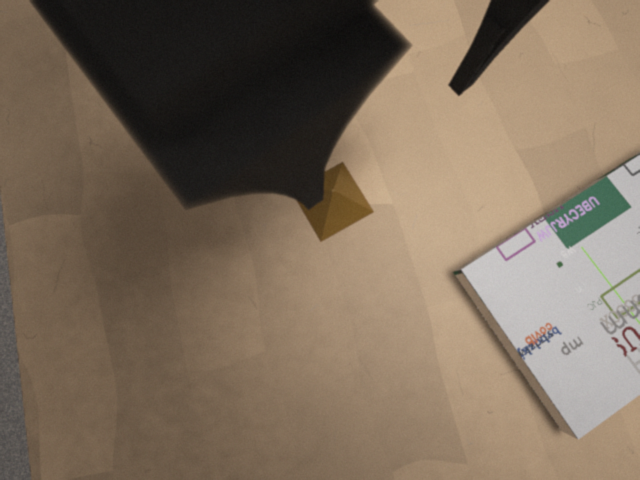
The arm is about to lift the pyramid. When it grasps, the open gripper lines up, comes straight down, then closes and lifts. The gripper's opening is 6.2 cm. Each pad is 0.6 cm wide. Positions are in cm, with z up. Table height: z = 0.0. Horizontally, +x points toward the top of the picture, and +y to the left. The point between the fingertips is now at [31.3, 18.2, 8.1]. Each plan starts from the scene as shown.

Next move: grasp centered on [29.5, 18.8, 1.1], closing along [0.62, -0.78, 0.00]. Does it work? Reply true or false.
false

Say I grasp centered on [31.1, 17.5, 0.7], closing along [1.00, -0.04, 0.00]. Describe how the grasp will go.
The fingers miss it, and close on air.
